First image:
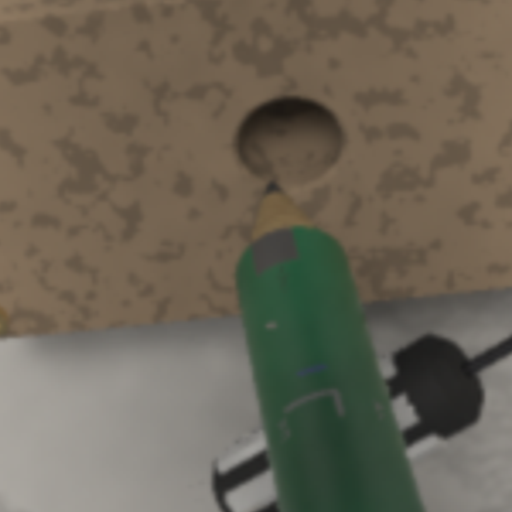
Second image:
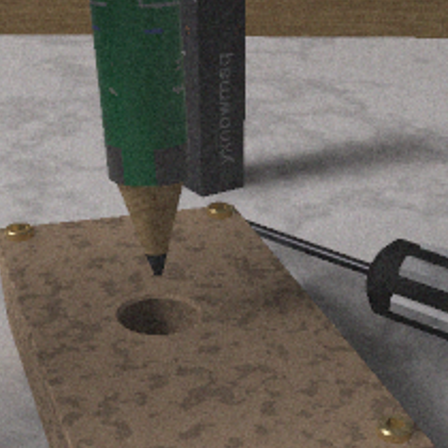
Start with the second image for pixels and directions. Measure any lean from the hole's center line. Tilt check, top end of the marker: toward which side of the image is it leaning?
Left
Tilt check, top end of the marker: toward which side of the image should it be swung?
Right
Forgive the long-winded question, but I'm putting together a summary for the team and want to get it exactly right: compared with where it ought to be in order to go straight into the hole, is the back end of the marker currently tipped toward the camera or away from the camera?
Away
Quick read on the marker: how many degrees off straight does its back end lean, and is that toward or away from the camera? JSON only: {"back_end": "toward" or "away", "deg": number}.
{"back_end": "away", "deg": 6}
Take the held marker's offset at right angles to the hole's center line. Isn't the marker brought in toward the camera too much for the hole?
Yes
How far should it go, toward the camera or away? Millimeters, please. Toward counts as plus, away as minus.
-3.0 mm
